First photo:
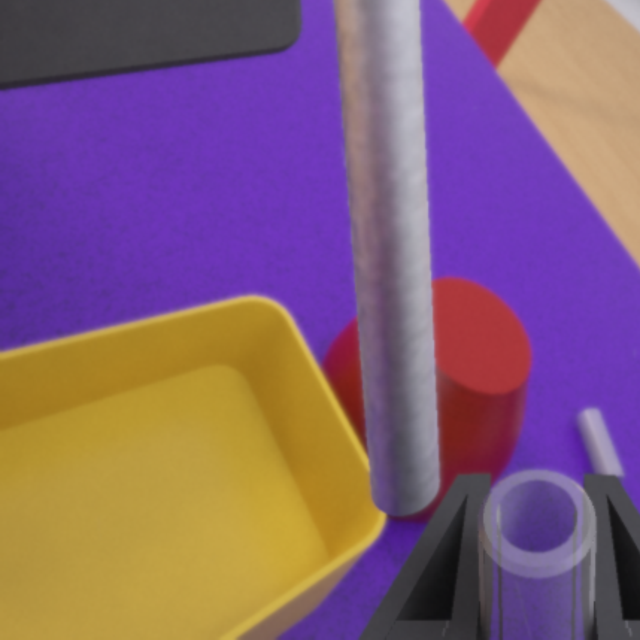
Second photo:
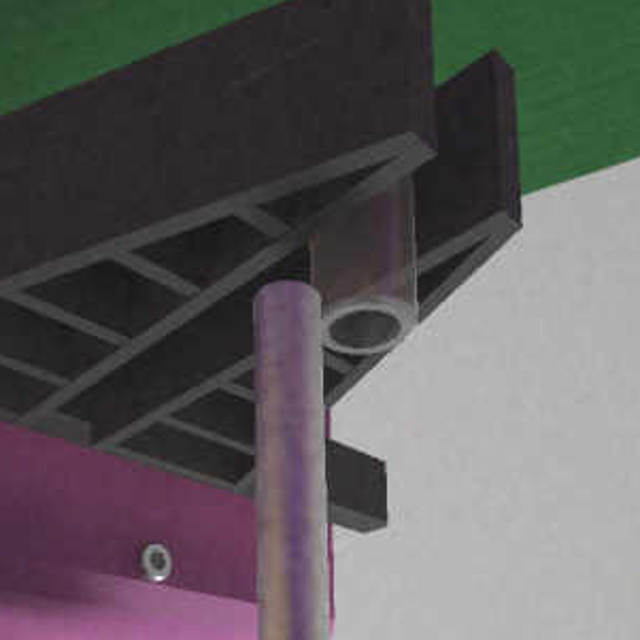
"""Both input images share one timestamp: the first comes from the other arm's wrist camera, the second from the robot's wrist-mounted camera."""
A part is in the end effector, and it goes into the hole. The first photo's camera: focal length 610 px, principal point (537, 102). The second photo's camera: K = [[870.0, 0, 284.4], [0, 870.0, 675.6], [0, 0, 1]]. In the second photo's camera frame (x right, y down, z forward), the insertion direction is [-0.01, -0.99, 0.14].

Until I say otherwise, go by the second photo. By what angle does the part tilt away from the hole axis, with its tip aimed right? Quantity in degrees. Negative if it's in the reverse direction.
0
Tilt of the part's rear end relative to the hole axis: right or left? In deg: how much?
0°
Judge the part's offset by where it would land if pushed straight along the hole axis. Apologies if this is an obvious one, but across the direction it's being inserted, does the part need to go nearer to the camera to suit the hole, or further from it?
further
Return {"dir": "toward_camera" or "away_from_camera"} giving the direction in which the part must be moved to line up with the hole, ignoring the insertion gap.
{"dir": "away_from_camera"}
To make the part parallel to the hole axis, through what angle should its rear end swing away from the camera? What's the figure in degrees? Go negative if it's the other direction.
0
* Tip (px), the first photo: (405, 485)
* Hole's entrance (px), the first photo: (537, 514)
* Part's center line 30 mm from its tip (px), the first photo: (379, 51)
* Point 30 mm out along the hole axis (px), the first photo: (537, 83)
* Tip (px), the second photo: (287, 300)
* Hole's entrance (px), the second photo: (364, 330)
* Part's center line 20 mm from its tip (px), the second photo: (293, 588)
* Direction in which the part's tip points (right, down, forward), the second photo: [-0.02, -0.99, 0.14]
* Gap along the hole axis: 0.0017 m
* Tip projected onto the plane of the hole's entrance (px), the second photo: (286, 278)
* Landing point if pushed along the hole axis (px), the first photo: (407, 505)
